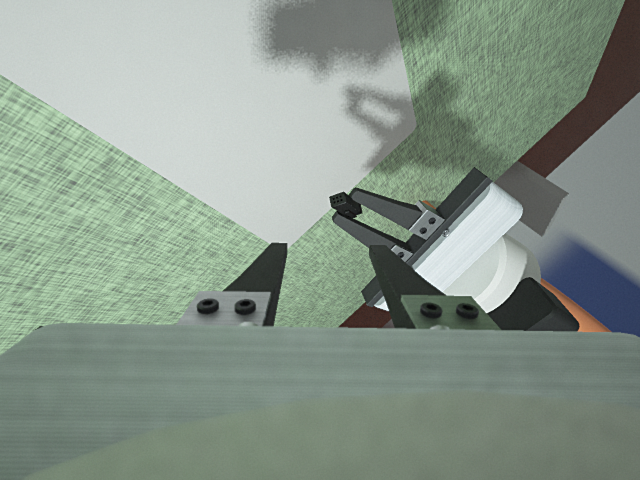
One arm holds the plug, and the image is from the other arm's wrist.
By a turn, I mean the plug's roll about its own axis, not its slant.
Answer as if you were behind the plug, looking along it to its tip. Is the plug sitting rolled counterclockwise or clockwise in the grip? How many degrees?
Counterclockwise, 30°

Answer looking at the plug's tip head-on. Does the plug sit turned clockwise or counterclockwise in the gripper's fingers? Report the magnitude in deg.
Clockwise, 30°
